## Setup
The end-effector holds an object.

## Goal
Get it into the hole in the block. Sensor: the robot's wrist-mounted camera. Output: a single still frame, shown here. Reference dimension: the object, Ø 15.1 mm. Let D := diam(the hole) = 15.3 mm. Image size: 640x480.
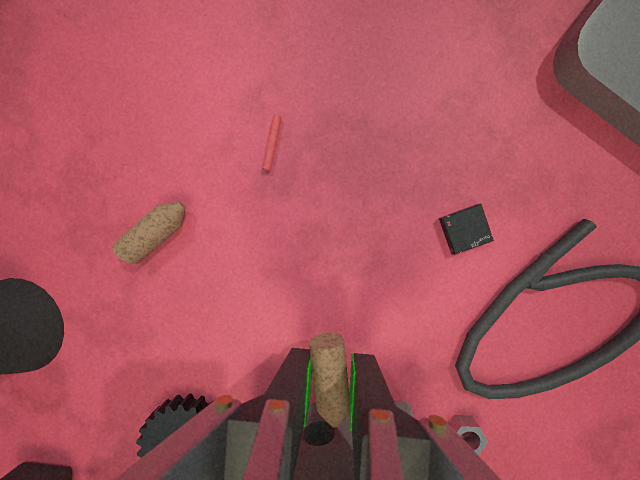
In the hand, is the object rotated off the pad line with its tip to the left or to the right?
right

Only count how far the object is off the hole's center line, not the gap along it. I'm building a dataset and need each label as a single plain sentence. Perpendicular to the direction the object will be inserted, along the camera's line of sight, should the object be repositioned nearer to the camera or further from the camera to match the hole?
It should be repositioned further from the camera.

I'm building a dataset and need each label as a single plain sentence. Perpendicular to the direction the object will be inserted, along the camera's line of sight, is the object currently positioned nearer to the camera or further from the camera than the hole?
It is positioned nearer to the camera.

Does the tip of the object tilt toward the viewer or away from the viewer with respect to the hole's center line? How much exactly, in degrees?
3 degrees away

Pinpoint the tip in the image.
[335, 423]

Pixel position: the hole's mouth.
[318, 430]

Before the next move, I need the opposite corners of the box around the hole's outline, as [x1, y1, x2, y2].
[302, 419, 334, 444]

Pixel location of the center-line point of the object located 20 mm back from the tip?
[331, 382]

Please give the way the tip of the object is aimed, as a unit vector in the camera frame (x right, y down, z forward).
[0.10, 0.99, 0.12]

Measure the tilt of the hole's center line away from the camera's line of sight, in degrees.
51

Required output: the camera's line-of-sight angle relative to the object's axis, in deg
49

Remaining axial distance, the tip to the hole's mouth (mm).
8.5 mm

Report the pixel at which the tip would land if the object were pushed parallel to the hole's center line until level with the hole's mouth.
[336, 441]
